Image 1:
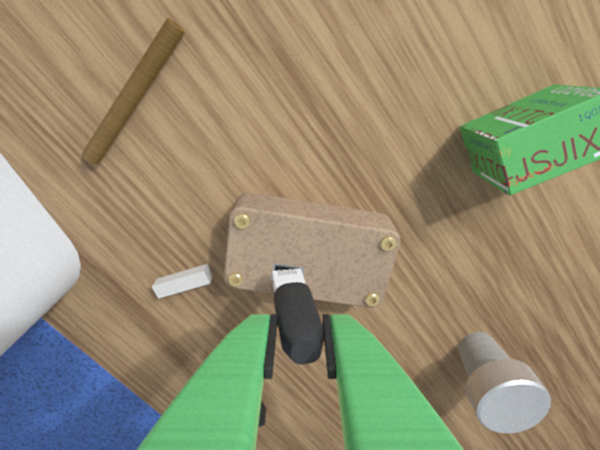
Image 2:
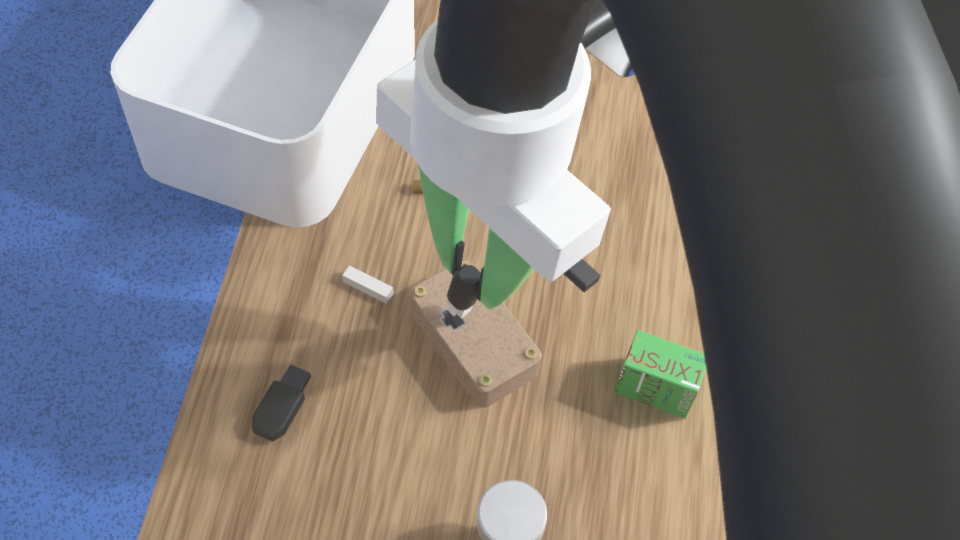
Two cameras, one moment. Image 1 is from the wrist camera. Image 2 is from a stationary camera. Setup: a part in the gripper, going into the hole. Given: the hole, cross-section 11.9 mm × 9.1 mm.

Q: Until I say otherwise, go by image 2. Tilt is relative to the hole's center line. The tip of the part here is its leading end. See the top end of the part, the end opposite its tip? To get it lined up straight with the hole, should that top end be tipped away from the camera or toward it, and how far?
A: Away from the camera, 8 degrees.
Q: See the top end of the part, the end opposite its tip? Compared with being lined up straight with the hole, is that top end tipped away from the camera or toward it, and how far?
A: Toward the camera, 8 degrees.
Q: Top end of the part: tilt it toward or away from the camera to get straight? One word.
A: away
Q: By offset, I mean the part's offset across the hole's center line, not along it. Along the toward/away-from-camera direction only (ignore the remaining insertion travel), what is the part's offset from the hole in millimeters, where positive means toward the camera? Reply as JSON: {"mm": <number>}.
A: {"mm": -2.4}
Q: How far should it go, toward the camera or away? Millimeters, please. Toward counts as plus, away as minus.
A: +2.4 mm
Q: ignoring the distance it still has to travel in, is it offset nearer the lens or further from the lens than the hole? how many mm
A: further from the lens, 2.4 mm
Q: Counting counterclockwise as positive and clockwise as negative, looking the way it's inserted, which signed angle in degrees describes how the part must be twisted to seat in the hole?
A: -9°
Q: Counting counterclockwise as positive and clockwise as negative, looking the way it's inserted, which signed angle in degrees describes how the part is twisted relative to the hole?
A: 9°
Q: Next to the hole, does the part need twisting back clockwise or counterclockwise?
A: clockwise
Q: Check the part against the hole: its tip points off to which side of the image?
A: Left
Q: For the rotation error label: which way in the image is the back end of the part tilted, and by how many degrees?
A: Right, 6°
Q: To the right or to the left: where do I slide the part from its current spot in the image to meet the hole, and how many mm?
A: To the left, 2.3 mm
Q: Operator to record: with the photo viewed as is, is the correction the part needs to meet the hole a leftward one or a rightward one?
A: Leftward
